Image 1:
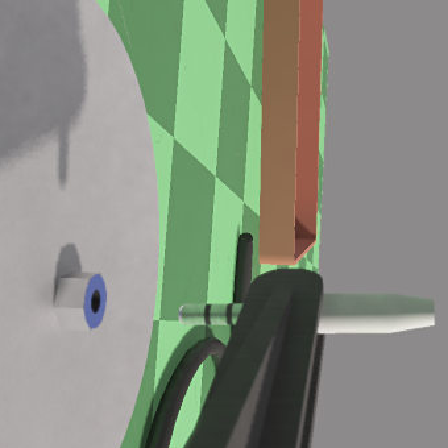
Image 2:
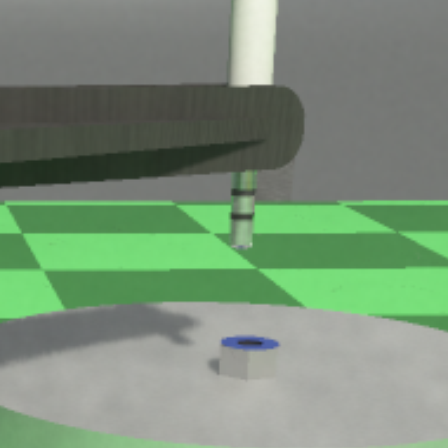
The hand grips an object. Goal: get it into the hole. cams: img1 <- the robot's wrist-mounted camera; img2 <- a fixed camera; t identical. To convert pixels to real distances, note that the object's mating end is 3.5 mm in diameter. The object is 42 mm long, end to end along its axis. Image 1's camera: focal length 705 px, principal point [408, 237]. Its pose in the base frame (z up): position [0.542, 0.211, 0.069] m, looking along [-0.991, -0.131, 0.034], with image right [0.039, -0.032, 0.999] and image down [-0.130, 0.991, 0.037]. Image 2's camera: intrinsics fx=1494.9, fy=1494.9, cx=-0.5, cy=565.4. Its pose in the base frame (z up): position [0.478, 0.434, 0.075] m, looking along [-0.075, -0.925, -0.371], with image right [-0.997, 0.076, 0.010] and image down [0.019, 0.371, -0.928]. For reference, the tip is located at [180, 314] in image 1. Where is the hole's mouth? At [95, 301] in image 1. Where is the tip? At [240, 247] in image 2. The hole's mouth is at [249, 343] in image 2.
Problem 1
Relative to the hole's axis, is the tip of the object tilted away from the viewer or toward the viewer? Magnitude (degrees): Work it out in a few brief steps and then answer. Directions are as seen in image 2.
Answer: If it were straight, the object would be seen about 80° from end-on
It's seen about 83° from end-on
Its back end leans 83 - 80 = 3° away from the viewer, so its tip points toward the viewer
Answer: 3° toward
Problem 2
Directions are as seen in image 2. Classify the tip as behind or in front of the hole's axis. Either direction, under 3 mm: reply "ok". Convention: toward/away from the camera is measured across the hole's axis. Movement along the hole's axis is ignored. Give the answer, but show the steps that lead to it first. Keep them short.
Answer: Image 2: tip at [240, 247], hole at [249, 343]
Image 1: tip at [180, 314], hole at [95, 301]
Let g be the gap along the axis, d the offset away from image 2's camera, and s the offset to the right in image 2
s ≈ -2.5 mm
In image 2 it looks 14.2 mm out along the axis: 0.97 g + 0.23 d = 14.2
In image 1 it looks 1.7 mm across the axis (down is positive): -0.96 d + 0.26 s = 1.7
Solving: g = 15.2 mm, d = -2.4 mm
Answer: ok
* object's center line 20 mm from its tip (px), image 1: [302, 313]
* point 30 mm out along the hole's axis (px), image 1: [274, 307]
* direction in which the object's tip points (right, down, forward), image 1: [-1.00, 0.01, -0.04]
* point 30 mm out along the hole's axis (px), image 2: [264, 145]
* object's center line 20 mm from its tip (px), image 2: [248, 109]
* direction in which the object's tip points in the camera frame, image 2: [0.00, 0.94, 0.33]
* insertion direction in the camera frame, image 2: [-0.01, 0.93, 0.37]
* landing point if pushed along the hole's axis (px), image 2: [233, 345]
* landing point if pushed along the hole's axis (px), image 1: [87, 311]
